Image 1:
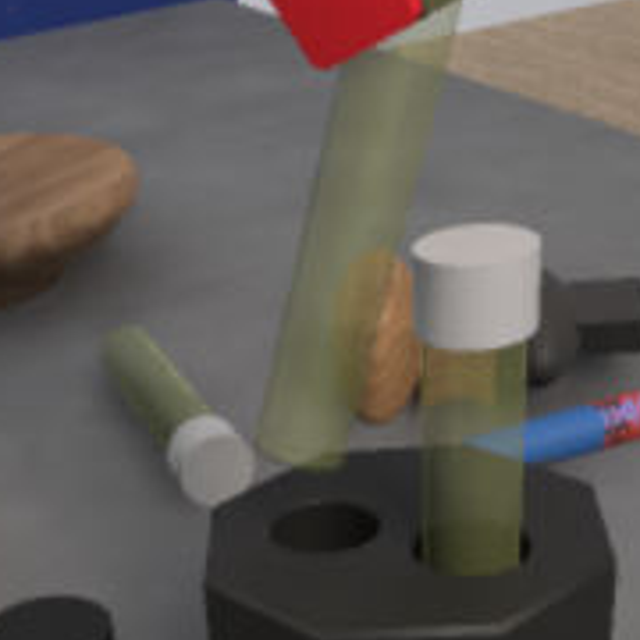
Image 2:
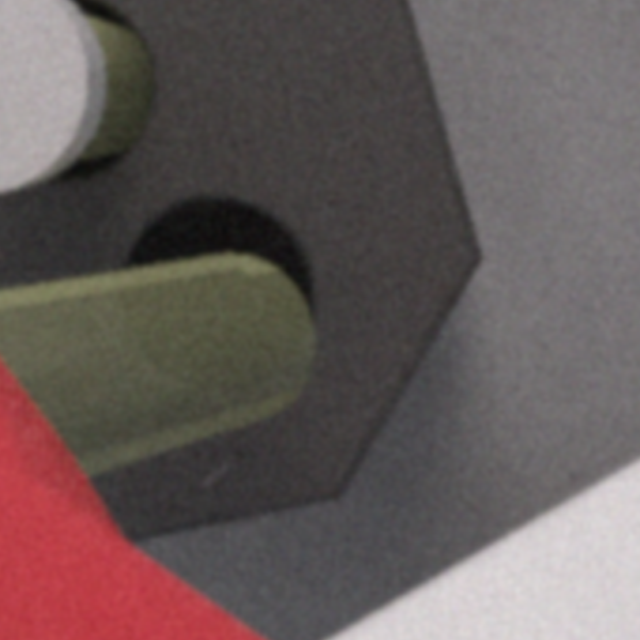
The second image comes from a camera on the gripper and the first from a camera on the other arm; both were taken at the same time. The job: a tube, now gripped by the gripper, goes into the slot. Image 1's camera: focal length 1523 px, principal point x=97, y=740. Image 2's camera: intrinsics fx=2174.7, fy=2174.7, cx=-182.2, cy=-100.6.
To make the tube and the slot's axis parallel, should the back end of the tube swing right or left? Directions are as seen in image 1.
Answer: left

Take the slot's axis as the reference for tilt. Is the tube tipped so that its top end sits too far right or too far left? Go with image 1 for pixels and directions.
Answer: right

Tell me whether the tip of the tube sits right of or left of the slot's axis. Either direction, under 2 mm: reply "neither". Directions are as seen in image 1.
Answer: left

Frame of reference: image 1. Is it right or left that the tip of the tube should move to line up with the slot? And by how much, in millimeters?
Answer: 4 mm right

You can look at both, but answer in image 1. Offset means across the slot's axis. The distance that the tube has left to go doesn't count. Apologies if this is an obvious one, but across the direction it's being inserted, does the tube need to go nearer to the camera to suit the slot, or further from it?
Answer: nearer

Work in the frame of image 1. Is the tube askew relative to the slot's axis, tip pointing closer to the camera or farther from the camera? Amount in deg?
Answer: 10° closer

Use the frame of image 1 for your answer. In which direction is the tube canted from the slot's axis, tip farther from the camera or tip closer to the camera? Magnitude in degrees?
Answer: 10° closer
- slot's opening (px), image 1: x=324, y=525
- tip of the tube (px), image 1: x=297, y=458
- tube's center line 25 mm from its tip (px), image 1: x=335, y=303
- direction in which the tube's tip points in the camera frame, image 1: [-0.18, 0.88, 0.45]
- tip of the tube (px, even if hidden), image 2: x=240, y=336
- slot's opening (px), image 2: x=216, y=294
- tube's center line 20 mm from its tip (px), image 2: x=146, y=359
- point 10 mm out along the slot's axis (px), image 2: x=208, y=303
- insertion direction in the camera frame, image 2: [0.25, 0.09, 0.96]
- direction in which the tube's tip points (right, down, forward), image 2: [0.55, 0.07, 0.83]
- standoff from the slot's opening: 12 mm
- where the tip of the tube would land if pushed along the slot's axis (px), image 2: x=248, y=323
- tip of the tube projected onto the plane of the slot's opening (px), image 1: x=300, y=524

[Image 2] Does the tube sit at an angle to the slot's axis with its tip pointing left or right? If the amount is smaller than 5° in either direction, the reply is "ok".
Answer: right
